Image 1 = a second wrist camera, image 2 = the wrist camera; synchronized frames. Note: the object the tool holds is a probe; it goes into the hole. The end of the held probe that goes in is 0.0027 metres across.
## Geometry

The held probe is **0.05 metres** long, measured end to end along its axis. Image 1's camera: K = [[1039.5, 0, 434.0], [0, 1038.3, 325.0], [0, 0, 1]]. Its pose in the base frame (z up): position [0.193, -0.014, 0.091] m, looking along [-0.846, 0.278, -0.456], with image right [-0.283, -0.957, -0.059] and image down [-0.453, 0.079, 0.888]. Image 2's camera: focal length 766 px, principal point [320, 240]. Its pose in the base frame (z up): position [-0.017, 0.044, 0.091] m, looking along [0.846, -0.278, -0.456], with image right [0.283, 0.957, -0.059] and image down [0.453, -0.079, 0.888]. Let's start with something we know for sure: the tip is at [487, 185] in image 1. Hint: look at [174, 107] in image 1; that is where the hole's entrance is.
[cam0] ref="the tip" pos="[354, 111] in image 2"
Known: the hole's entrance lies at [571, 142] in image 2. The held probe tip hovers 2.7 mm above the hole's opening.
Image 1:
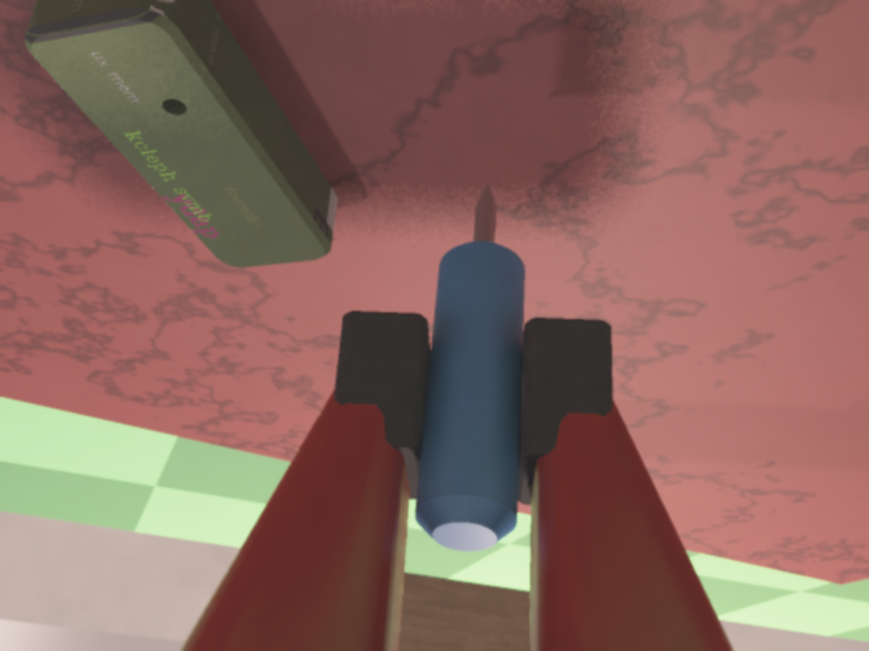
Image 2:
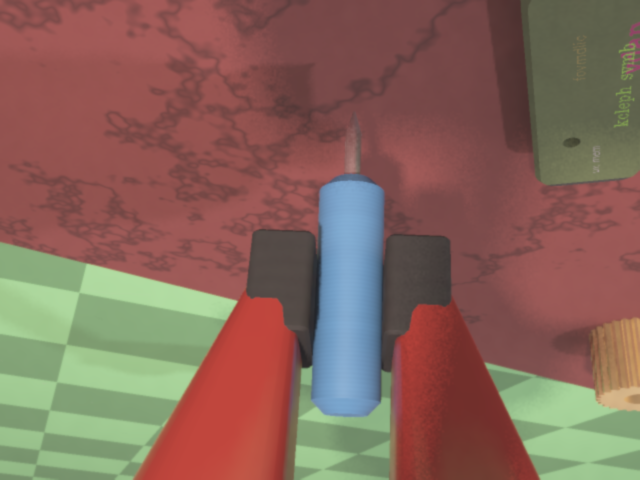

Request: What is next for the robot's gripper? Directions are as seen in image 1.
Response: Tilt the probe's rear end 3° right and 10° away from the camera, pivoting on its tip. Move the probe 41 mm left and 3 mm toward the camera. Then slide it straight in.
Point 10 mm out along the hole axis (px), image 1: [160, 172]
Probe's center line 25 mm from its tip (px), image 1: [477, 338]
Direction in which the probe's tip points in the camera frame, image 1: [0.08, -0.79, 0.60]
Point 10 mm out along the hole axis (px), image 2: [576, 190]
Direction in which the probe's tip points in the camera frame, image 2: [0.04, -0.95, 0.30]
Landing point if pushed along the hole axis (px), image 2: [354, 98]
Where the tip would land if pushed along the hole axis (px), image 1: [488, 168]
